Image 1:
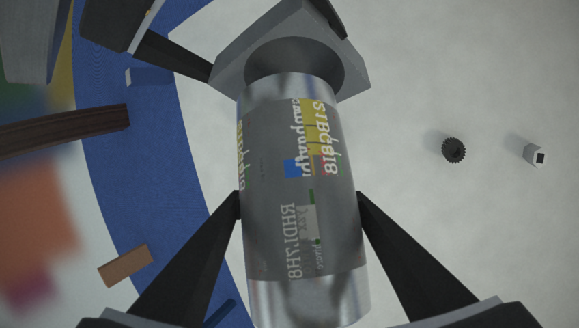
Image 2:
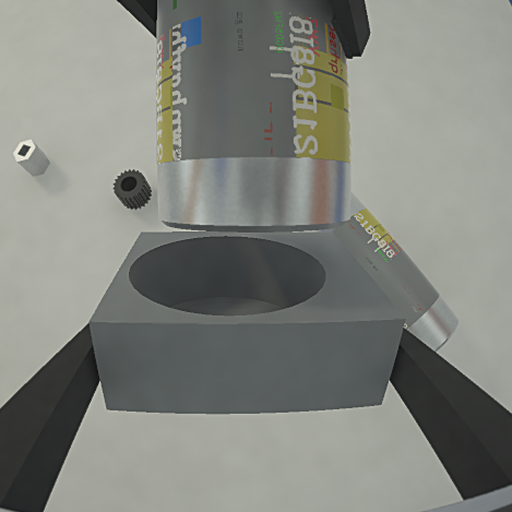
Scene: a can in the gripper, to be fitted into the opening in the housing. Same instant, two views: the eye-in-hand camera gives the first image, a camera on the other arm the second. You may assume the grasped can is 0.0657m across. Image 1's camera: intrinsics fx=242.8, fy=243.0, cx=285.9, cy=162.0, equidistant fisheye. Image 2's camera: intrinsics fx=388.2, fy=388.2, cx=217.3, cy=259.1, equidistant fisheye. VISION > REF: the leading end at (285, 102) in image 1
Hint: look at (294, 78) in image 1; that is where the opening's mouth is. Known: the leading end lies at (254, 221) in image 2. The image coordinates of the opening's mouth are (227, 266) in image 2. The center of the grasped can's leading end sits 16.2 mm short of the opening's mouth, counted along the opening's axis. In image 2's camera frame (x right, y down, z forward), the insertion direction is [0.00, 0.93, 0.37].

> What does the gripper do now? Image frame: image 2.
Tilt the can's tail end 11° to the near side, pivoting on its leading end. Shift the can 9.1 mm left and 2.4 mm to the near side. Then slide it straight in.
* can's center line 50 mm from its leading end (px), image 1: (294, 173)
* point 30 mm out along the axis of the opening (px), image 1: (294, 111)
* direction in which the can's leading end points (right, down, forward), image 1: [-0.11, -0.93, 0.34]
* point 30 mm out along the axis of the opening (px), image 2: (228, 182)
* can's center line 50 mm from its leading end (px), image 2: (252, 79)
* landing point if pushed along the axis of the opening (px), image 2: (252, 264)
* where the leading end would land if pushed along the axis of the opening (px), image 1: (286, 85)
